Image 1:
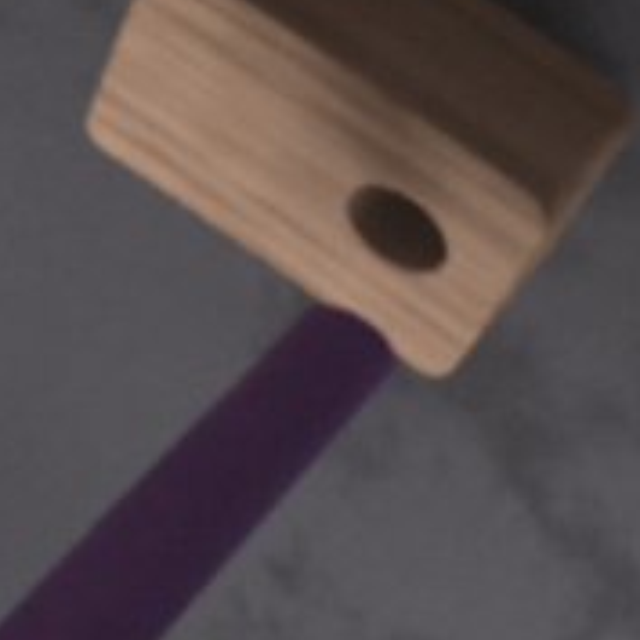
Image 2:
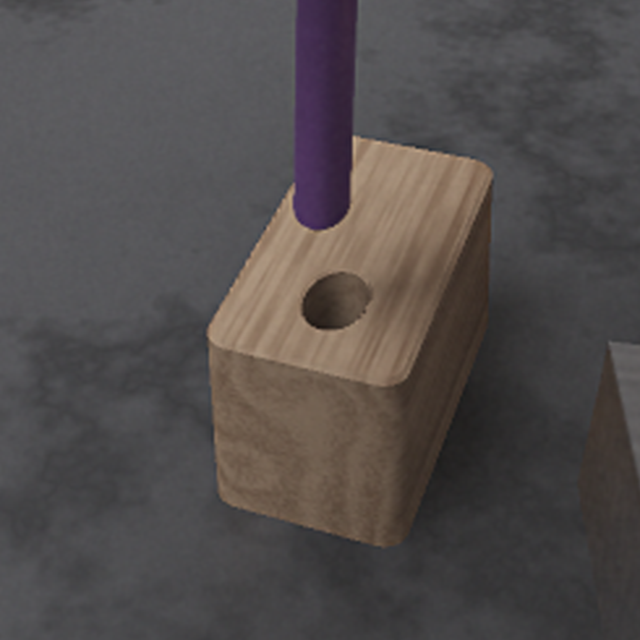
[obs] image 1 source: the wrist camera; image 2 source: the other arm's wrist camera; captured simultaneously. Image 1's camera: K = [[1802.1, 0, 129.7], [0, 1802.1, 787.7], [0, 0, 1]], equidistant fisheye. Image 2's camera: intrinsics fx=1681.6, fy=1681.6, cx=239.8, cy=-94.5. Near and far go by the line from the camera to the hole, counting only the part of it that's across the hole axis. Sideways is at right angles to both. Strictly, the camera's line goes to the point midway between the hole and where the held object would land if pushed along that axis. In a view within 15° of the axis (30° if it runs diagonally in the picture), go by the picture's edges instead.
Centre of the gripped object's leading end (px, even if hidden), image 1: [350, 339]
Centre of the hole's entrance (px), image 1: [395, 230]
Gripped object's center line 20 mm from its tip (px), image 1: [231, 468]
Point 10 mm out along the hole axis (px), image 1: [343, 283]
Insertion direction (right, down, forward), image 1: [0.52, -0.65, 0.55]
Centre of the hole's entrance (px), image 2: [335, 298]
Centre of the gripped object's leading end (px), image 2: [321, 207]
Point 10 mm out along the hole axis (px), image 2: [334, 226]
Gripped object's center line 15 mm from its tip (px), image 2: [324, 87]
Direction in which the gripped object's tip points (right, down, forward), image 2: [0.00, 0.88, 0.48]
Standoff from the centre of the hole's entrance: 15.1 mm
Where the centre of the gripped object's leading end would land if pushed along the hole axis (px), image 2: [324, 319]
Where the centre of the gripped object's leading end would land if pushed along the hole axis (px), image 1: [428, 254]

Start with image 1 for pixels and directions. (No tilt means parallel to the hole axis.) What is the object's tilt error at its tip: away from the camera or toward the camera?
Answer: The tip is off by 2.4° away from the camera.

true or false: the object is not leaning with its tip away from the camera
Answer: false

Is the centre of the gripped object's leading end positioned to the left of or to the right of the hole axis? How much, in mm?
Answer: 3.5 mm right

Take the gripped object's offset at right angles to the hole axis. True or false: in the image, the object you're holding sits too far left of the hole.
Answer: False

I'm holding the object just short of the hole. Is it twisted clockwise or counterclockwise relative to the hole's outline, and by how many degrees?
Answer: Counterclockwise, 8.1 degrees.

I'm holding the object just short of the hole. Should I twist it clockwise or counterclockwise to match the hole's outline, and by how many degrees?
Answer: Clockwise, 8.1 degrees.
